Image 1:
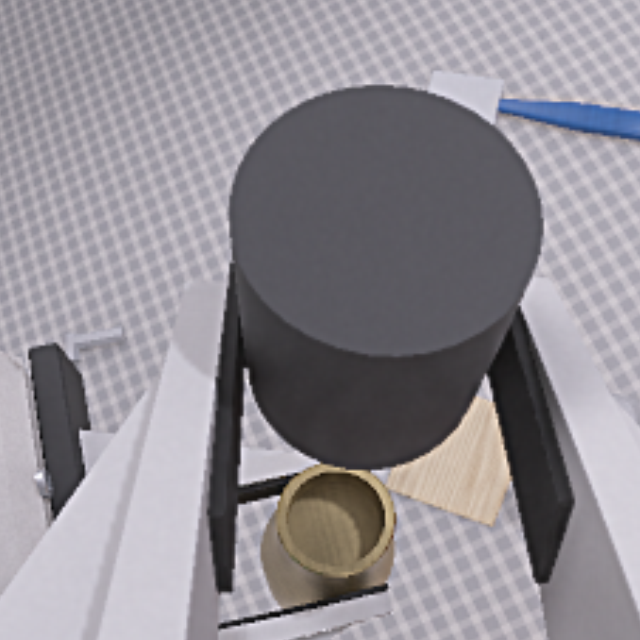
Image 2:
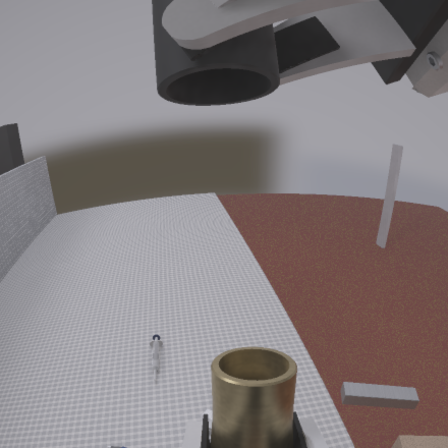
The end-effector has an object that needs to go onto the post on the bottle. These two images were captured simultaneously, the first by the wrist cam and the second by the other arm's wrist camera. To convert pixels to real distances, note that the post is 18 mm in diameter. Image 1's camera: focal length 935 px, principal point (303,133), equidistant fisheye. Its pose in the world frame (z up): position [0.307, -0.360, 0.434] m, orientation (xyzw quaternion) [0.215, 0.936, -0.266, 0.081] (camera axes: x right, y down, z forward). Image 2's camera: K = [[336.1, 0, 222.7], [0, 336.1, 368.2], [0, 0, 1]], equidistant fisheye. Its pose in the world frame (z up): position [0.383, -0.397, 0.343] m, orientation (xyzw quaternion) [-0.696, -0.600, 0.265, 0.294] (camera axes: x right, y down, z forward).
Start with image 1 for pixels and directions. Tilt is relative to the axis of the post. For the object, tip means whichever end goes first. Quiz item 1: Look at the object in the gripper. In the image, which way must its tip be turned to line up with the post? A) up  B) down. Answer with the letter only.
A

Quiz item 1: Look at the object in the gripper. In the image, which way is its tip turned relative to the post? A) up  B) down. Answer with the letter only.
B

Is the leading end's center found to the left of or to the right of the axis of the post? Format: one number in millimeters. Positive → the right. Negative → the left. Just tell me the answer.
0.6

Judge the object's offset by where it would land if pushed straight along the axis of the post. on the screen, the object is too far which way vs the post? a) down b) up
b

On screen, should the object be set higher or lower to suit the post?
lower
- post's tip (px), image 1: (336,518)
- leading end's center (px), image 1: (363,360)
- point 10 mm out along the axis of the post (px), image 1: (338,506)
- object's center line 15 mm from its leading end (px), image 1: (374,291)
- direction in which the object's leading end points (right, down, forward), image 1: [0.00, 0.59, 0.81]
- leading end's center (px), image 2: (218,88)
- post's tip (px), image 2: (254,363)
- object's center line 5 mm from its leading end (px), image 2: (216,66)
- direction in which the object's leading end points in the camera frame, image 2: [0.08, 0.89, 0.44]
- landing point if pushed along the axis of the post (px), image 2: (224,359)
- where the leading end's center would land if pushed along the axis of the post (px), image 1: (339,476)
